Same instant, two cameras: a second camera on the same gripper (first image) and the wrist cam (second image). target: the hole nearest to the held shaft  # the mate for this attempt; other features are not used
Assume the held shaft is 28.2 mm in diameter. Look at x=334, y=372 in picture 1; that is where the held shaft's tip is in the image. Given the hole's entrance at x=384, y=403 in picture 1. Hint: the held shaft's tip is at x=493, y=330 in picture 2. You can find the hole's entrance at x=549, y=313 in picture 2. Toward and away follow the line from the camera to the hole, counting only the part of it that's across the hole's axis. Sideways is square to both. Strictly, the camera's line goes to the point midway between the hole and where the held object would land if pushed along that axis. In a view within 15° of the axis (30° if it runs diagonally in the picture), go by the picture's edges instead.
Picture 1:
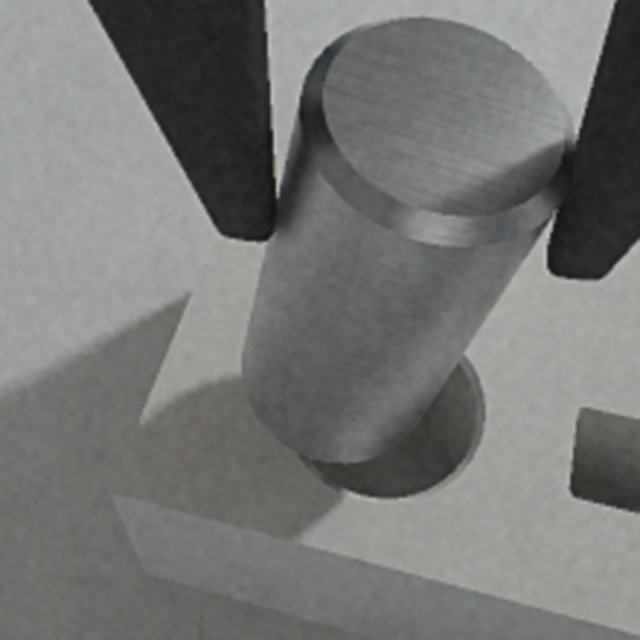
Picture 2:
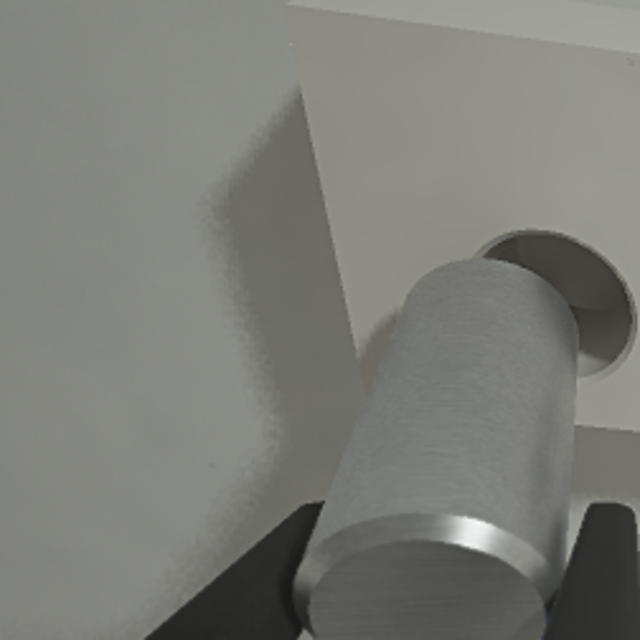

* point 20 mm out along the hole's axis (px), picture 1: x=390, y=338
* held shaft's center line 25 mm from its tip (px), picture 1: x=367, y=295
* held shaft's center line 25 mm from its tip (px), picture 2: x=475, y=414
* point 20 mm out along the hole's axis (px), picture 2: x=519, y=369
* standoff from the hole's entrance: 7.3 mm
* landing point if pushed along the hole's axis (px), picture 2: x=505, y=311
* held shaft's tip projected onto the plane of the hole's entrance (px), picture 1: x=334, y=394

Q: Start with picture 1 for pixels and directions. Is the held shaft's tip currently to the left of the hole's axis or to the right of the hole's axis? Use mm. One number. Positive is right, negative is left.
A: -7.7

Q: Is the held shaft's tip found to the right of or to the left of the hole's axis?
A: left

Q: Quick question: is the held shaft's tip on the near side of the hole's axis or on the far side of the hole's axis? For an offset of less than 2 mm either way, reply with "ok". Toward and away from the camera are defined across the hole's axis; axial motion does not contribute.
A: ok

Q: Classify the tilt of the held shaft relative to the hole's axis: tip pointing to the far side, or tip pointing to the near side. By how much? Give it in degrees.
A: far side, 4°

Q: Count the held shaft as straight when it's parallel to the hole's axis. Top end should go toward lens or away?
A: away

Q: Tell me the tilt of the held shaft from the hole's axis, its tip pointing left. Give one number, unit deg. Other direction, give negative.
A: 10

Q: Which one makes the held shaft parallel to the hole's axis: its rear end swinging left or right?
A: left
